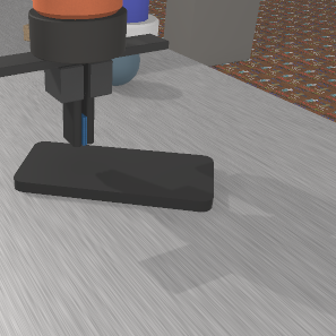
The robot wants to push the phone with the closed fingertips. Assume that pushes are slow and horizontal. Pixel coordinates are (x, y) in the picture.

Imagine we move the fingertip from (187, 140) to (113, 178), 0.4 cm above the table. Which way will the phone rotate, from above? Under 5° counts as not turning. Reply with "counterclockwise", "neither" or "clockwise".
clockwise
